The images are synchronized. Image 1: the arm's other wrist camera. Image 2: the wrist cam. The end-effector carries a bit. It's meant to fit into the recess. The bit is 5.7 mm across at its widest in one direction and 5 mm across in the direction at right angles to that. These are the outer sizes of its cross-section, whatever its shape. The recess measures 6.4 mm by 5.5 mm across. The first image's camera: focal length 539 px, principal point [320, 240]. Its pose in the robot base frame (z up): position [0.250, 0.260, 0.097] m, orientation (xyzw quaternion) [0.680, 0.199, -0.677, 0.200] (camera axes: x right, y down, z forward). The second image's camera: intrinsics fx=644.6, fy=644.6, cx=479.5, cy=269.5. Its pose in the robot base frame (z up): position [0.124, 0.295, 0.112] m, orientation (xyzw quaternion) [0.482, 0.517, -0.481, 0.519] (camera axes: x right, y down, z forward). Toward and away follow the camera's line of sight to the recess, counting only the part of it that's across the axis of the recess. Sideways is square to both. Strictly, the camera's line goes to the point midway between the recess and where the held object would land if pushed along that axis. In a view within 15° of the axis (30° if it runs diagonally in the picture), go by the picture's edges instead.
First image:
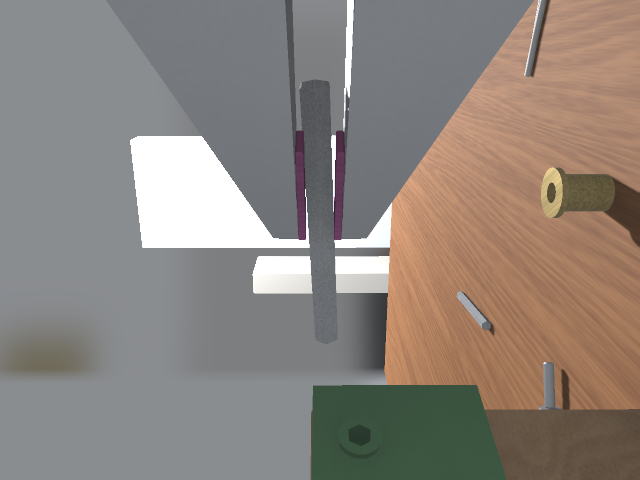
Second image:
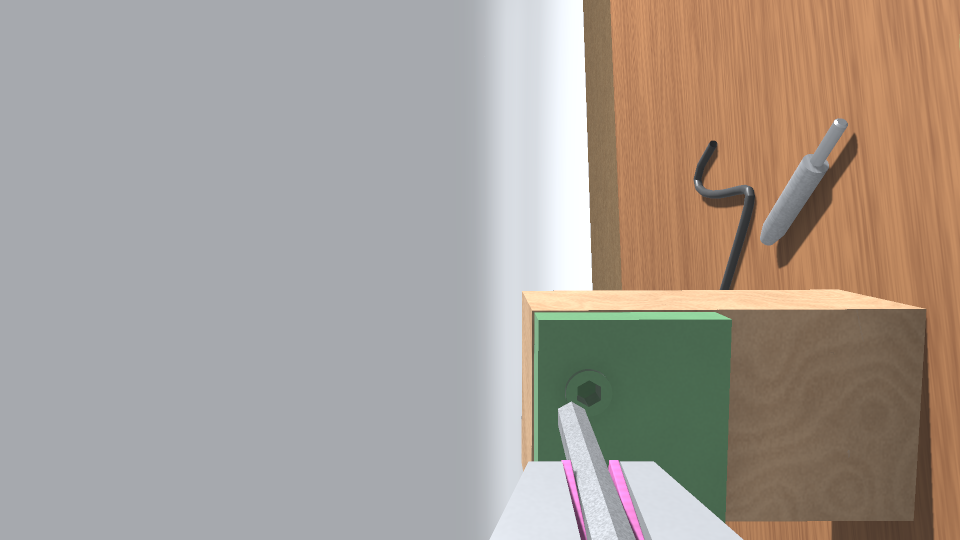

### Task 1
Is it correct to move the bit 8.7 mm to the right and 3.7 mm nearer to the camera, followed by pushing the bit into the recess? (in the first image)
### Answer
No. Tilt the bit's rear end 2 deg to the right, pivoting on its tip. Then make that move, and guide it straight in.
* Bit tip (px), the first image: [326, 336]
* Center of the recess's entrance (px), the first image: [359, 435]
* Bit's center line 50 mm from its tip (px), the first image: [316, 123]
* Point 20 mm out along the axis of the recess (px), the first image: [363, 379]
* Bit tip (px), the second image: [571, 415]
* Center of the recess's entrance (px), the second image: [589, 393]
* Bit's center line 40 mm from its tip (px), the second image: [602, 516]
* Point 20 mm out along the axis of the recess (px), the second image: [605, 421]
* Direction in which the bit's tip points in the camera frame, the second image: [0.04, -0.09, 0.99]
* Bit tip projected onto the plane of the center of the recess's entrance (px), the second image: [553, 375]
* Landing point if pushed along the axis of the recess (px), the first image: [325, 420]
